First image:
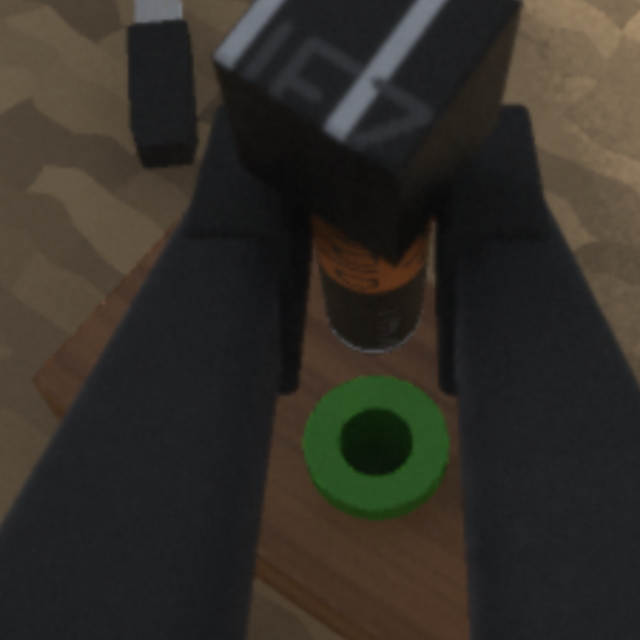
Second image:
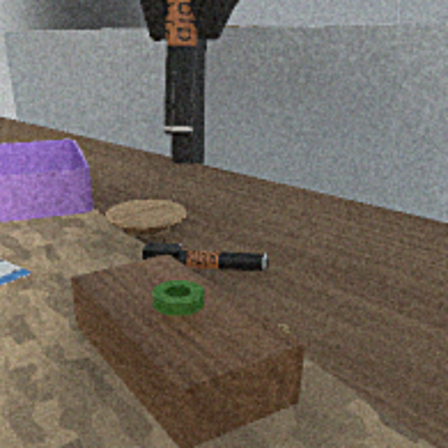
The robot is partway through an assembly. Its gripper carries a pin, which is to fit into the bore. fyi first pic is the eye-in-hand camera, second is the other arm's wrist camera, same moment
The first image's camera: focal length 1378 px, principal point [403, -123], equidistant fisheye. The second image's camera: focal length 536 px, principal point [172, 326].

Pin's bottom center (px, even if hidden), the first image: [373, 309]
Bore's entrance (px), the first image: [376, 441]
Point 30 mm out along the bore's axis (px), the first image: [373, 387]
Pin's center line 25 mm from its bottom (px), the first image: [372, 262]
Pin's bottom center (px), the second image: [177, 135]
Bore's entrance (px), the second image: [178, 290]
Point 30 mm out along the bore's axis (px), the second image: [177, 235]
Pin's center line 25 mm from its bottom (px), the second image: [180, 74]
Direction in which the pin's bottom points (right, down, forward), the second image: [-0.04, 0.94, 0.34]
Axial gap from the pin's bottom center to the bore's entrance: 76 mm
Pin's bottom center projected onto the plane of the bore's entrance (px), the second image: [181, 286]
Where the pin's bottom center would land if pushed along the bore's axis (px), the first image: [381, 469]

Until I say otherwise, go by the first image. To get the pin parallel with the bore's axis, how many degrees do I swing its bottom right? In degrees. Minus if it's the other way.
0

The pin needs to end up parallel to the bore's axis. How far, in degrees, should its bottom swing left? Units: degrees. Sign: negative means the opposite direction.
0

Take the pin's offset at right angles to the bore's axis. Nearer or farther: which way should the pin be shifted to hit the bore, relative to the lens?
Farther

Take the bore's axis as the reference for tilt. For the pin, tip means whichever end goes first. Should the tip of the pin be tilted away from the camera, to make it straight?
No

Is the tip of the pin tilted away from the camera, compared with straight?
Yes
